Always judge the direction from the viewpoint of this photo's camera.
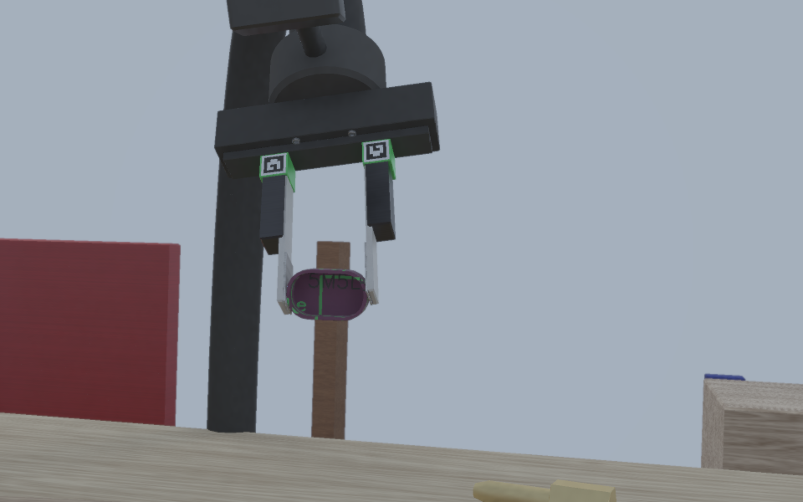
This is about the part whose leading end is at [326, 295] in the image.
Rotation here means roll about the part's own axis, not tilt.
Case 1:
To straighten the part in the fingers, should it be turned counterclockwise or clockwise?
Counterclockwise
